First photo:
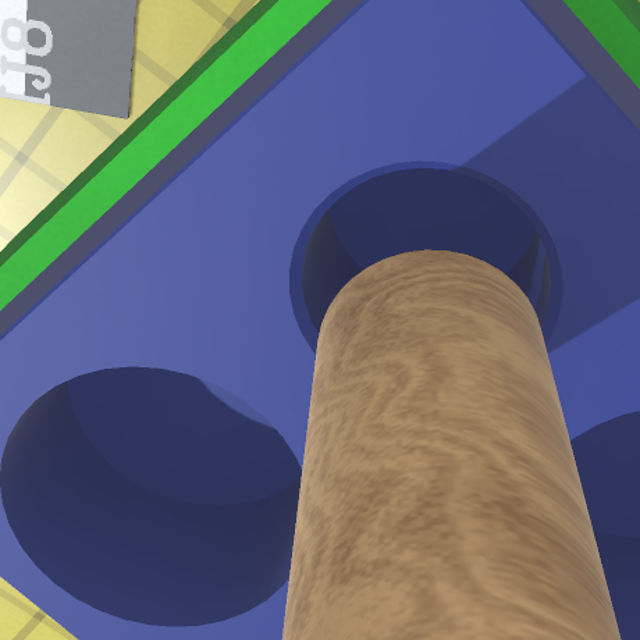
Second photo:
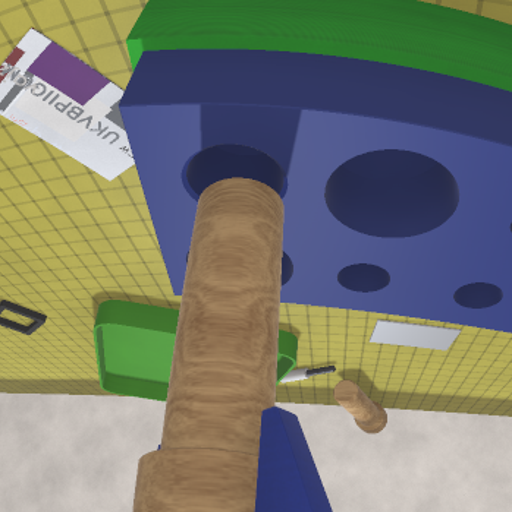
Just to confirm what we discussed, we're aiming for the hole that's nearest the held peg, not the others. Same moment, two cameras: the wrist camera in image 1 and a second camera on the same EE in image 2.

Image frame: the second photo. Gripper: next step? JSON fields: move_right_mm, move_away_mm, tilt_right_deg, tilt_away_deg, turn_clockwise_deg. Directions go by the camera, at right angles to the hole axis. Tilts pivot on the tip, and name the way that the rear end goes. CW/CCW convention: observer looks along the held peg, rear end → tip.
{"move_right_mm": -3.1, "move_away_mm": -1.0, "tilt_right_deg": -1, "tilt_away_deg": 4, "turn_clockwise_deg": 0}
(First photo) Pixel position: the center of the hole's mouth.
(424, 290)
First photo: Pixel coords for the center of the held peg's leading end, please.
(429, 346)
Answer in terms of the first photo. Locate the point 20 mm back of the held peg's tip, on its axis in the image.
(436, 441)
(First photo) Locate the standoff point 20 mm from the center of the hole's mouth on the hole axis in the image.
(415, 375)
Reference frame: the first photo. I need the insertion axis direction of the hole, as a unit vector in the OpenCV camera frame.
[0.08, -0.42, 0.90]
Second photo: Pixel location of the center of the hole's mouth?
(234, 181)
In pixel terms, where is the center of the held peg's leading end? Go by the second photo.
(241, 204)
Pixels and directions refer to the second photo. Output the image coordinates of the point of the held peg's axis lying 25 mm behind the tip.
(234, 269)
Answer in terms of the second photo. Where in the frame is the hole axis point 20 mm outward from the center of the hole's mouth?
(226, 231)
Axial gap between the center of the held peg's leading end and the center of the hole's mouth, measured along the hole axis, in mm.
8.2 mm
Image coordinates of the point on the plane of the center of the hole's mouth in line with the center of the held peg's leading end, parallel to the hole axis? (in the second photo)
(244, 185)
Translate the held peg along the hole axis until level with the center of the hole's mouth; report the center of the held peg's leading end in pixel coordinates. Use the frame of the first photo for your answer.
(432, 313)
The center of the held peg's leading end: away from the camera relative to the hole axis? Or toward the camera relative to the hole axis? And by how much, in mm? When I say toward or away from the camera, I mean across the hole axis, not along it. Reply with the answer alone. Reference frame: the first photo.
3.0 mm away
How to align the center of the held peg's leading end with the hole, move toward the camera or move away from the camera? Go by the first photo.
Toward
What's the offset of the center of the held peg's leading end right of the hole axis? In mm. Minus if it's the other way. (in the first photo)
1.3
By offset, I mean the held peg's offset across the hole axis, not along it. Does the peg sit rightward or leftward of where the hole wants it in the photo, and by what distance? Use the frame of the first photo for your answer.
Rightward, 1.3 mm
